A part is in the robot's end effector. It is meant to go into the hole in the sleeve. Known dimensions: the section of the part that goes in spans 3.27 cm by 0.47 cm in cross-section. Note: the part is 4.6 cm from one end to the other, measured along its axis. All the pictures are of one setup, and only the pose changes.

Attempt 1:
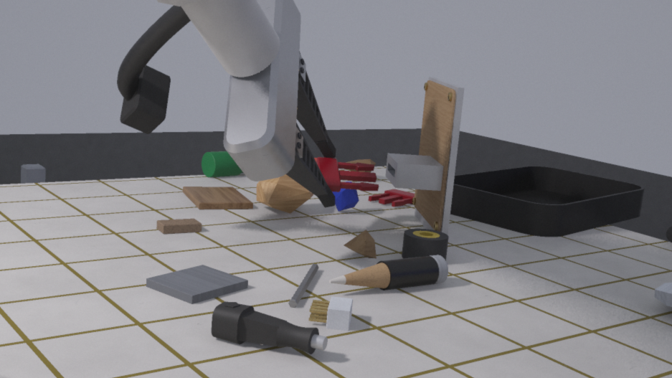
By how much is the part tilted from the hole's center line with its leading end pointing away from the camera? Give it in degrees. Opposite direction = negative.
3
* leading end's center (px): [375, 177]
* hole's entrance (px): [391, 170]
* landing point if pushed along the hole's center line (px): [390, 178]

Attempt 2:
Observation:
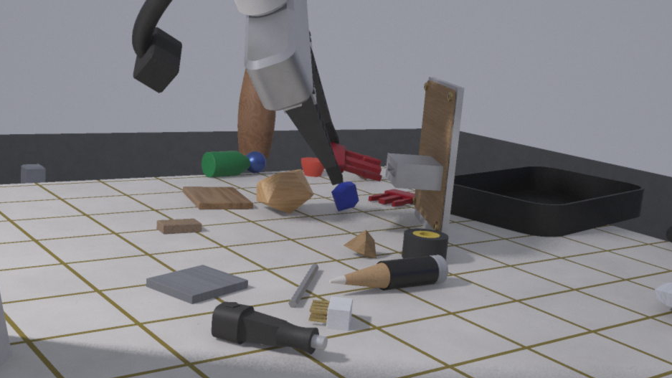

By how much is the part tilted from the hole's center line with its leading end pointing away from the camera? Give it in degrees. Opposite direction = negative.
1
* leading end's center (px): [380, 170]
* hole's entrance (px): [391, 170]
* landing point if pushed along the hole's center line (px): [391, 171]
